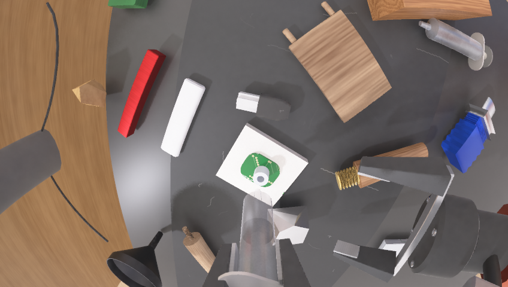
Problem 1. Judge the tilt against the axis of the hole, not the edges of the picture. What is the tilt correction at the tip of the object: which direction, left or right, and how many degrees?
Right, 7°

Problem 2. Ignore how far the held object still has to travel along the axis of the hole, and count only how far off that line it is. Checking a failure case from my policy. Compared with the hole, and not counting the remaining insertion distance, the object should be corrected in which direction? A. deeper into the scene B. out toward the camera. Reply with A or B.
B
